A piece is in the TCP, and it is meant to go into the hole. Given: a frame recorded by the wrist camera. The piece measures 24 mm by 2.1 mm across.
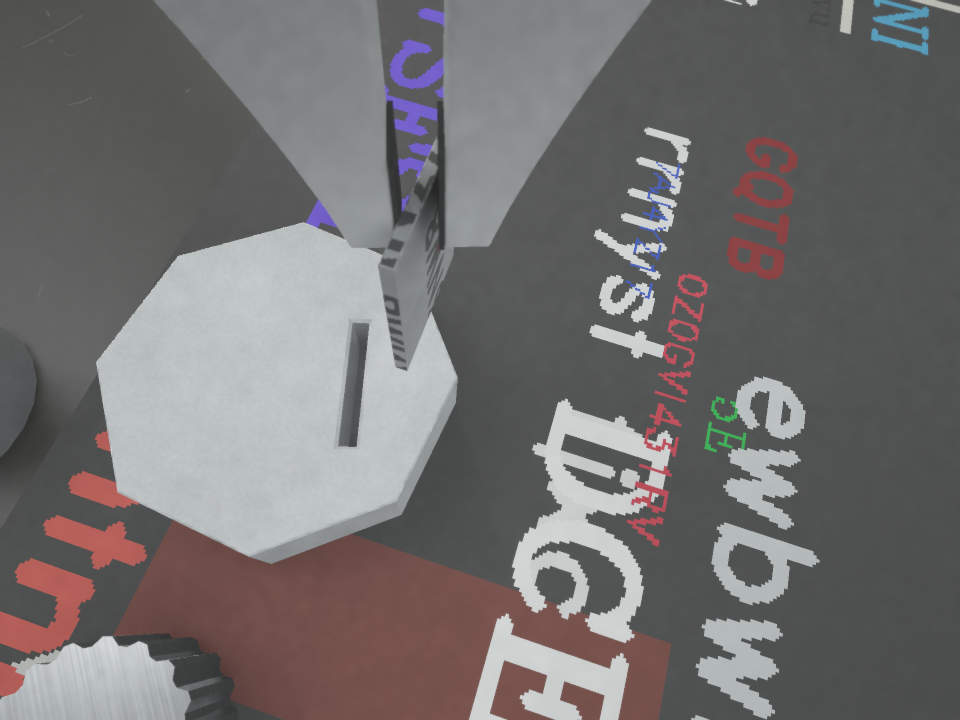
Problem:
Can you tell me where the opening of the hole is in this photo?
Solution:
[354, 381]

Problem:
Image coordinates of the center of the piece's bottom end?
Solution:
[425, 309]

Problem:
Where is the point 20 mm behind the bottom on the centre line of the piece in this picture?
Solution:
[422, 244]

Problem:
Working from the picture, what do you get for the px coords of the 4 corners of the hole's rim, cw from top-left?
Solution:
[352, 321], [369, 321], [356, 446], [337, 445]

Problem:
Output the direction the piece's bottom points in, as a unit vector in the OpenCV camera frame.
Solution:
[-0.06, 0.39, 0.92]

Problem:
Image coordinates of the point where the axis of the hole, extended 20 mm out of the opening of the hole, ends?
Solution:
[337, 335]

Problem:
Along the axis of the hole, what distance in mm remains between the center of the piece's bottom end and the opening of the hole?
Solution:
15 mm

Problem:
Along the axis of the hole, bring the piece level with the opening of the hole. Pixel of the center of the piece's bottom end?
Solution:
[427, 344]

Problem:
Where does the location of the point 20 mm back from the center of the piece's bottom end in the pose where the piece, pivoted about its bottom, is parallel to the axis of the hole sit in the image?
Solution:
[422, 244]

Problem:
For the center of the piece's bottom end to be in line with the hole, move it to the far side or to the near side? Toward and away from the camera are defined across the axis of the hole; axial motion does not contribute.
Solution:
near side

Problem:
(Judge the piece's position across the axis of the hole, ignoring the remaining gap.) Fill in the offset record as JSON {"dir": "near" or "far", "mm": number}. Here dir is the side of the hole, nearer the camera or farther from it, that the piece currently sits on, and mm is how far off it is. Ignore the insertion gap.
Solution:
{"dir": "far", "mm": 5}

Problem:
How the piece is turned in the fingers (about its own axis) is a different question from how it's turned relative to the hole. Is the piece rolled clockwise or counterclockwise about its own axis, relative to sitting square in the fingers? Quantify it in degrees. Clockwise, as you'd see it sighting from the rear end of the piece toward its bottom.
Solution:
clockwise, 21°

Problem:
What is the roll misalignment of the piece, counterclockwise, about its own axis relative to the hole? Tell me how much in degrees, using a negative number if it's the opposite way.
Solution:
-16

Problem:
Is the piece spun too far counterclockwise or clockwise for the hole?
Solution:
Clockwise

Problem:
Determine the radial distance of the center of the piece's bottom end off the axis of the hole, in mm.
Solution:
16 mm
